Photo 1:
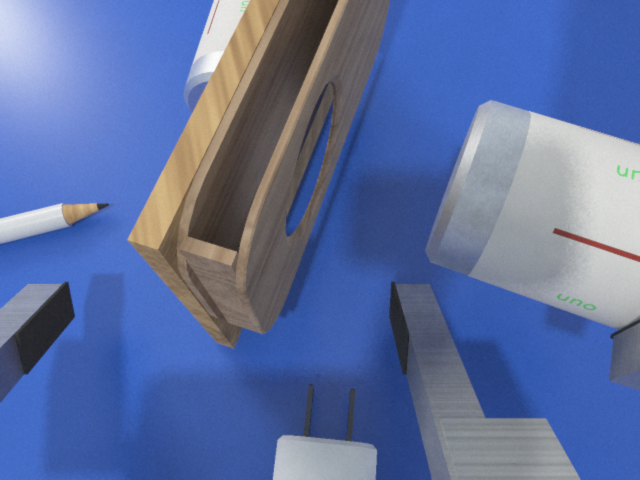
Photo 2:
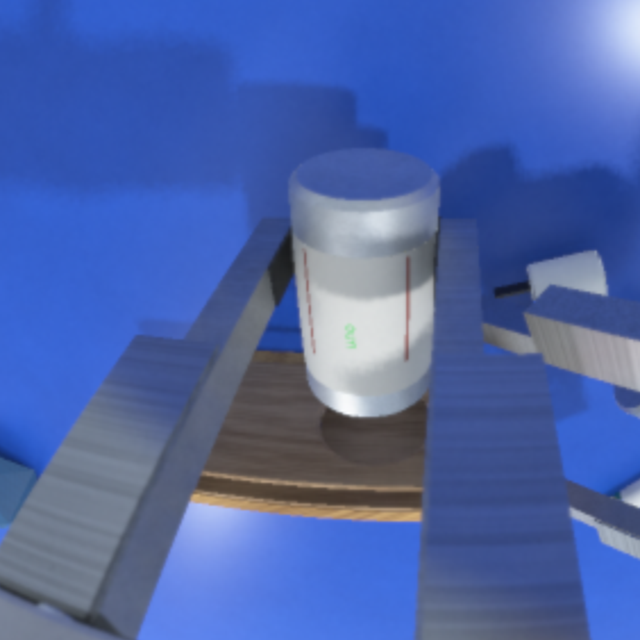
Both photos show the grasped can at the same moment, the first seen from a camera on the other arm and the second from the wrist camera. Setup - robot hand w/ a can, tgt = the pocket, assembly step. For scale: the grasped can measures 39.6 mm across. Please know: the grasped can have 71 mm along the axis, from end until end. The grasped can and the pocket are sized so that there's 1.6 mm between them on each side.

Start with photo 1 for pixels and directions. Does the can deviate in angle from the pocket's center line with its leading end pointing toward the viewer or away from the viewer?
away
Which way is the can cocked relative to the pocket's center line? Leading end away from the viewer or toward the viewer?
away
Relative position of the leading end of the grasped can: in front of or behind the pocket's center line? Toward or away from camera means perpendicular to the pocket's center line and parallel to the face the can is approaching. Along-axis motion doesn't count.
in front
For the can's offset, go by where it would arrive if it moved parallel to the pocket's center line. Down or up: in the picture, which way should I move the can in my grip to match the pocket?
down
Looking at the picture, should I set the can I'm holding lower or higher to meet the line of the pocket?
lower
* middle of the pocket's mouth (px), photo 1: (315, 163)
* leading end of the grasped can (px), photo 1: (451, 180)
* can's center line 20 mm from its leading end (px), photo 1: (535, 208)
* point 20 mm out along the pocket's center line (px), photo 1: (387, 183)
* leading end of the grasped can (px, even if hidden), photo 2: (369, 376)
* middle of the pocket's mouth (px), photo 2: (375, 419)
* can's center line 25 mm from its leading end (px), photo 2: (366, 315)
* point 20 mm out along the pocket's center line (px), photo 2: (370, 381)
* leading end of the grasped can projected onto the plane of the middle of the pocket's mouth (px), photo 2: (378, 445)
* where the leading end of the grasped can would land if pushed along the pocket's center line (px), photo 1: (311, 142)
